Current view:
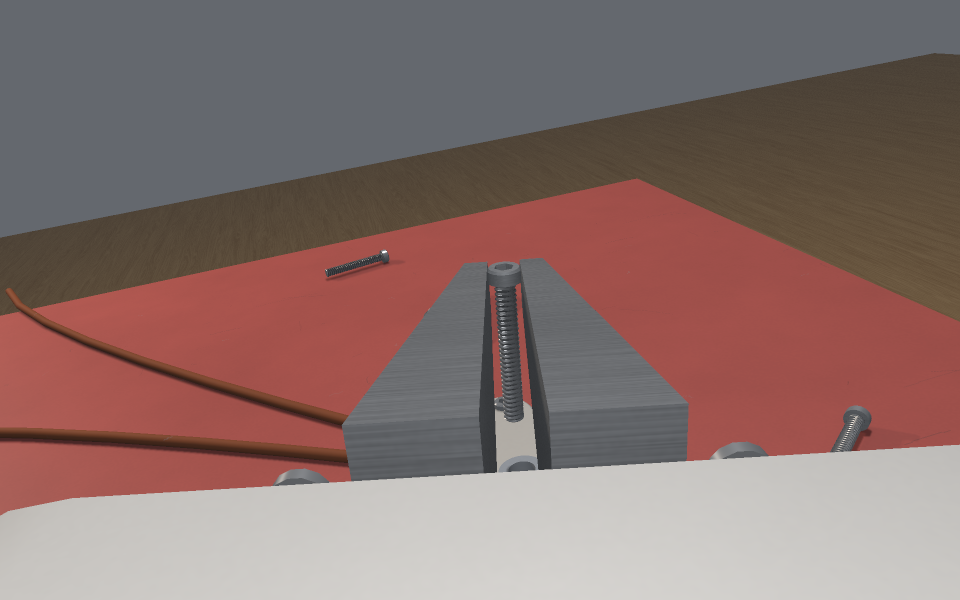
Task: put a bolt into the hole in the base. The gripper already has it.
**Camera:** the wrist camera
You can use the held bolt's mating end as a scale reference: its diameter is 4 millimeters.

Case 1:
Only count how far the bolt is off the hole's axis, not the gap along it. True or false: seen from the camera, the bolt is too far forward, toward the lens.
False
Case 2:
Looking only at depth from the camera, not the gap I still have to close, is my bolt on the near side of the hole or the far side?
It's on the far side.
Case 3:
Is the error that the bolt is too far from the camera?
Yes
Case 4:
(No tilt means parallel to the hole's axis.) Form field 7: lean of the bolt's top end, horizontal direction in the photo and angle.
Right, 3.7°
